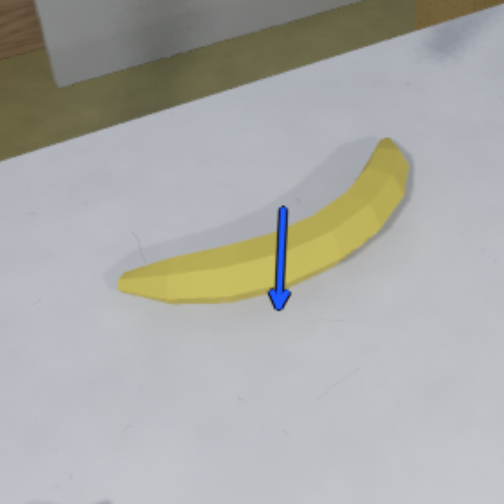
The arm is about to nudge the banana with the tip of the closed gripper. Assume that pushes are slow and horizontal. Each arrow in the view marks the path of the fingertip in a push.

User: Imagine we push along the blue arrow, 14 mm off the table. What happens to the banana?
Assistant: It slides, and turns counterclockwise by about 25° (seen from above).
